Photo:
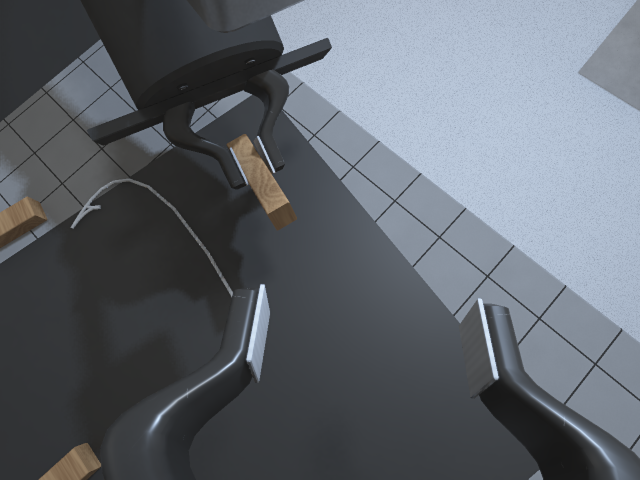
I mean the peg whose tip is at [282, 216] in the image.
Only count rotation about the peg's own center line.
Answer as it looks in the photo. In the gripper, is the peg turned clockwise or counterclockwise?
Counterclockwise

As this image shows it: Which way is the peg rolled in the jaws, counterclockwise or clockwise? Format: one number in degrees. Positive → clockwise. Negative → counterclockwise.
-9

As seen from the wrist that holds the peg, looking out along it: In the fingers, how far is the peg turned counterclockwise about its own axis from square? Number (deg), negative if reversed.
-9
